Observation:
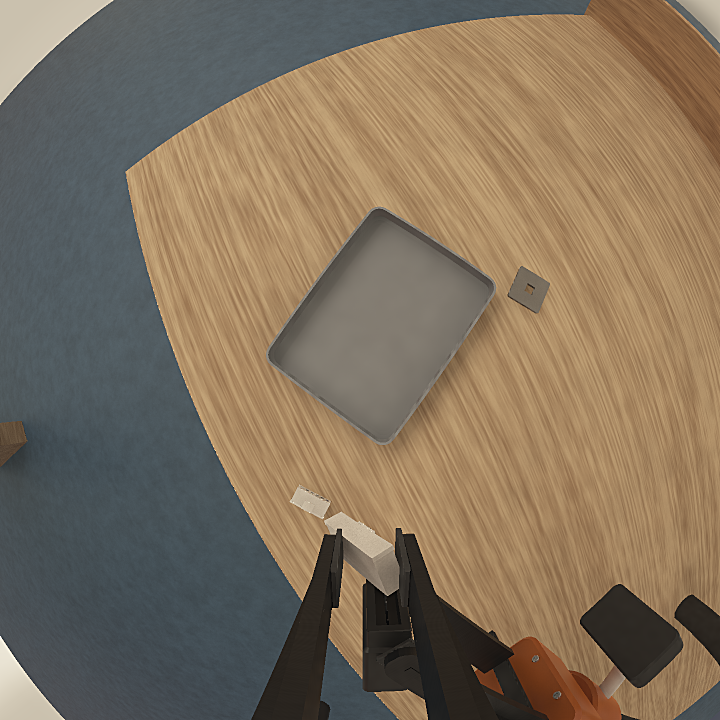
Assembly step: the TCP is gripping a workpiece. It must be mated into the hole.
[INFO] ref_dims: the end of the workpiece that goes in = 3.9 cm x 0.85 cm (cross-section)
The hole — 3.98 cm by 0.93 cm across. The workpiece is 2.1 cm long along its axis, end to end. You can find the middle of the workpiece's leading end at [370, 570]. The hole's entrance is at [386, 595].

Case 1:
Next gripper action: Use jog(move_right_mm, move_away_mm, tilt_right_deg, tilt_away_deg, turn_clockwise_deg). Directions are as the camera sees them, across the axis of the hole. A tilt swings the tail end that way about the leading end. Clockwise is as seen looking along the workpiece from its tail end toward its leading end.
jog(6.8, -3.2, 17, 7, 30)
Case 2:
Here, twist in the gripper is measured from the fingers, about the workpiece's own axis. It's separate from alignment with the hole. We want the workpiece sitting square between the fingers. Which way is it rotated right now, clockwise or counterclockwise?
Right now it's rotated counterclockwise, by 31°.
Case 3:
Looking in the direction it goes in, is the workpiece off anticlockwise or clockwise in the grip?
anticlockwise
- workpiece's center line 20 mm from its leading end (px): [355, 533]
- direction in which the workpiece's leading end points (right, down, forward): [0.30, 0.95, 0.08]
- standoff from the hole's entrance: 11.3 mm
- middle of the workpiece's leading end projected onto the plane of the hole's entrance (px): [369, 590]
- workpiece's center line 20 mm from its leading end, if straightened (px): [370, 528]
